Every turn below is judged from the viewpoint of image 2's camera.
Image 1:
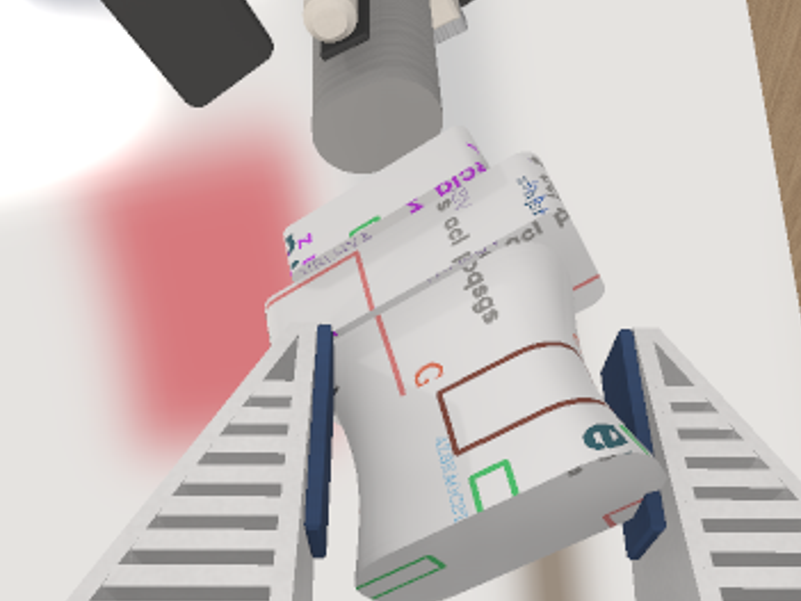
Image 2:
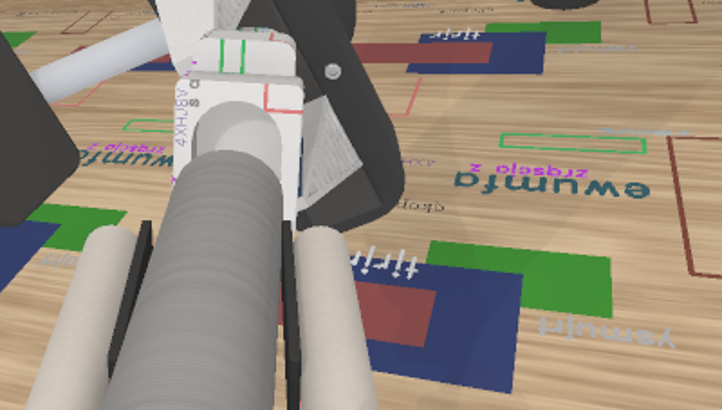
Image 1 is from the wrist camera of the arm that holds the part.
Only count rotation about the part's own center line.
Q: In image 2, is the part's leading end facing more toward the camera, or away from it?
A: toward
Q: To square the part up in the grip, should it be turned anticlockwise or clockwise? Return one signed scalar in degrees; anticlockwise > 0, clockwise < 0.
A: +30
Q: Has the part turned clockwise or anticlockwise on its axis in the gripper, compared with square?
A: clockwise
